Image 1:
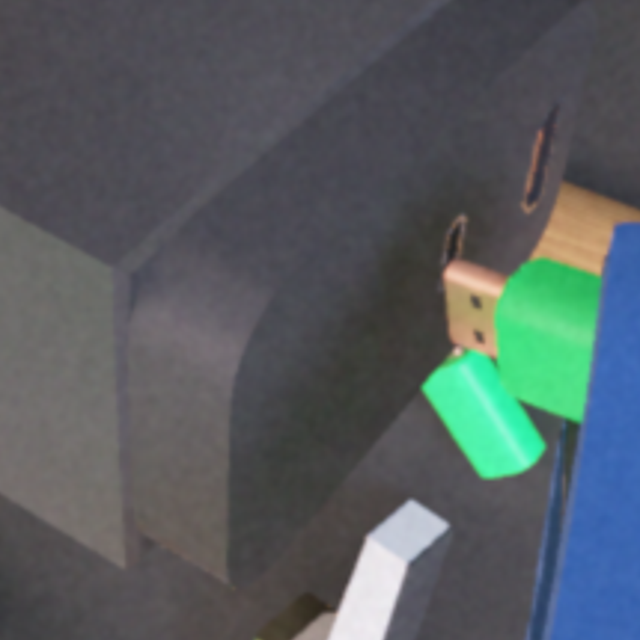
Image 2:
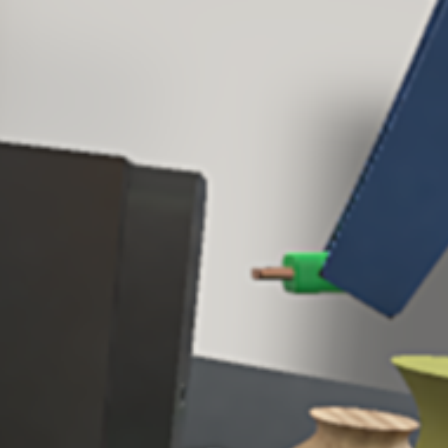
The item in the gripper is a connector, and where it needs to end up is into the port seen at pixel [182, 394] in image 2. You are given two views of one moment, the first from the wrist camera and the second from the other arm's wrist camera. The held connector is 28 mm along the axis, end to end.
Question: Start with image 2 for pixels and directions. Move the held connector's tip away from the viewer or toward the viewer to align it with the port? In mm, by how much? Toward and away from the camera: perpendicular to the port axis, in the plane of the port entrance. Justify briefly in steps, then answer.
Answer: Image 2: tip at [255, 273], port at [182, 394]
Image 1: tip at [454, 300], port at [451, 254]
Let g be the gap along the axis, d the offset away from image 2's camera, and s the offset downward in image 2
s ≈ -24.7 mm
In image 2 it looks 11.8 mm out along the axis: 1.0 g + 0.06 d = 11.8
In image 1 it looks 3.4 mm across the axis (down is positive): -0.78 d - 0.62 s = 3.4
Solving: g = 10.9 mm, d = 15.3 mm
=> 15.3 mm toward
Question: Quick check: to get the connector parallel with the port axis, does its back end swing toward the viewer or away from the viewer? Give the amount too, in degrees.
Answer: 14 deg toward
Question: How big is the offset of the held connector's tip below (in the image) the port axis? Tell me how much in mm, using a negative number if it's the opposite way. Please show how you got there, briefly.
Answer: Tip at [255, 273], port at [182, 394]
Gap along the axis ≈ 11.0 mm
Pushed straight in, it lands at [200, 267]
Its miss has a component of 128.0 px toward the top of the picture
Scale that way ≈ 5.19 px/mm
Offset = 128.0 / 5.19 = 24.7 mm
=> -24.7
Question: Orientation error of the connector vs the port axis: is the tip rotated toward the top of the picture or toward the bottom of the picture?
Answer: down
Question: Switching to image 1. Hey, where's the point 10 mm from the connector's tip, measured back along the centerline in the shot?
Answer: [553, 335]
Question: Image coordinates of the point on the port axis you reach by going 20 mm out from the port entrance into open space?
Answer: [622, 335]
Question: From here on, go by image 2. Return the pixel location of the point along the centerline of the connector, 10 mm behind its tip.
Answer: [303, 273]
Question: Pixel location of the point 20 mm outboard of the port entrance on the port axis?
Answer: [289, 405]
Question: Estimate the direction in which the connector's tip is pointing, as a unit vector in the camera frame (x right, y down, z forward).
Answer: [-0.96, 0.05, -0.28]
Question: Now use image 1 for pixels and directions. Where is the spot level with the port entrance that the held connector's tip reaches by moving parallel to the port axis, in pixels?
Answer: [344, 247]
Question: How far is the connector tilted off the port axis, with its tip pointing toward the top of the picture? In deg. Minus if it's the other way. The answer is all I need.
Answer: -5
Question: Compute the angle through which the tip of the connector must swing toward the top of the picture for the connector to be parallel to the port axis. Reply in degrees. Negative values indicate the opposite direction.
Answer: 5
